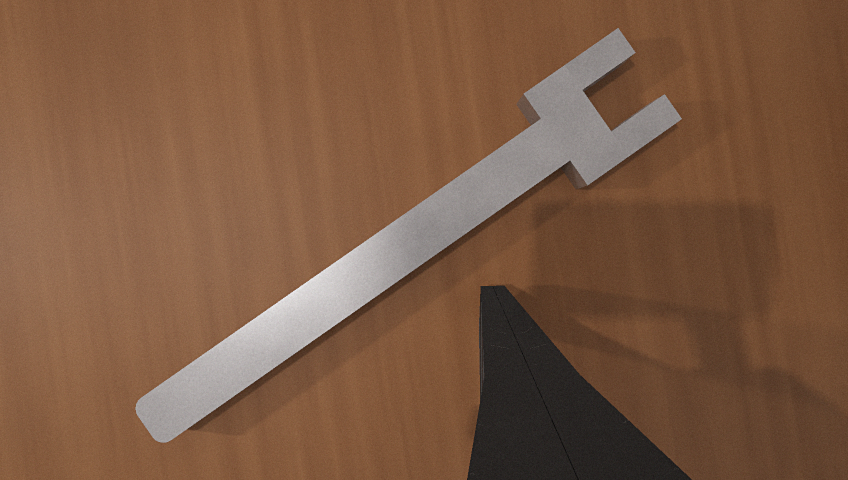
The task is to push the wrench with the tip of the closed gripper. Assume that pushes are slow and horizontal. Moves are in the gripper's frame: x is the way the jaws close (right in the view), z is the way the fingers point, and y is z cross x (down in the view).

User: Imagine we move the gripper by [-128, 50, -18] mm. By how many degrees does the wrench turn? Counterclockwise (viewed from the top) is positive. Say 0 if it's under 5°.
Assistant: 0
